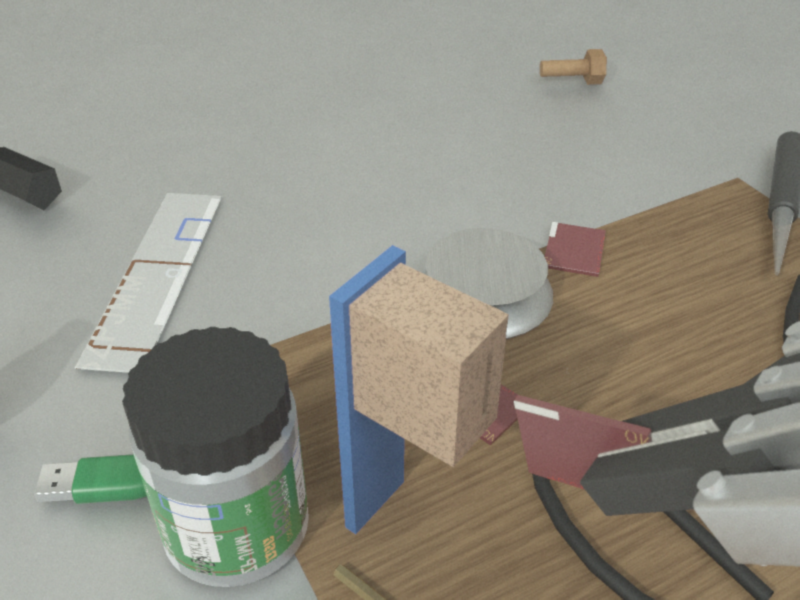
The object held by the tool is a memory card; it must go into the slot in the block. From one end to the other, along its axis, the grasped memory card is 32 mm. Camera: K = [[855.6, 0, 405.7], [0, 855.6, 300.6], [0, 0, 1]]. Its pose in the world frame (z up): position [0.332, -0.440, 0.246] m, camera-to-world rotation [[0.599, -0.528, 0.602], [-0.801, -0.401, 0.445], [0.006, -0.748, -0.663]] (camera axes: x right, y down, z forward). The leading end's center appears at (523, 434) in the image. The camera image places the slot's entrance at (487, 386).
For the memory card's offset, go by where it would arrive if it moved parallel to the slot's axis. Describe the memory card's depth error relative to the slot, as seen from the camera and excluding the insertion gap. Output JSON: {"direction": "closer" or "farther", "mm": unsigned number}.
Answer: {"direction": "closer", "mm": 2.9}

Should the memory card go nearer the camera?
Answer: No

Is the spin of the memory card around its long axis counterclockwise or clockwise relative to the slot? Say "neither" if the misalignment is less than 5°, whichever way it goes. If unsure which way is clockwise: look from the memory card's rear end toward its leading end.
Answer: neither

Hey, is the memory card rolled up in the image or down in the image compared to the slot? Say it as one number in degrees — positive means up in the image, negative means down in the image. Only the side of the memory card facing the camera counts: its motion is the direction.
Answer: -2

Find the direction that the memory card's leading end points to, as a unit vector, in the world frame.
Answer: [-0.06, 0.97, -0.26]

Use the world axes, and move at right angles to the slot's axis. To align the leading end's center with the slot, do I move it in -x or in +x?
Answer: +x

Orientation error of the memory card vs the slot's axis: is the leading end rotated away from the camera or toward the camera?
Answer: Away

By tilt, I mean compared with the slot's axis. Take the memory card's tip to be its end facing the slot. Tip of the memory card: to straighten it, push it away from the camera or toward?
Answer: Toward

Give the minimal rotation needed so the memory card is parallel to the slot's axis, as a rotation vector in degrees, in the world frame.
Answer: [15, 0, -3]
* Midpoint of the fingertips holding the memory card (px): (615, 466)
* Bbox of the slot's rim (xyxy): [481, 348, 493, 420]
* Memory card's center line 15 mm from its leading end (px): (581, 451)
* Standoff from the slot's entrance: 14.6 mm
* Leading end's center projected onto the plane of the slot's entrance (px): (472, 406)
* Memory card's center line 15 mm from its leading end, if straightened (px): (578, 465)
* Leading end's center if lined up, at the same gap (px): (538, 412)
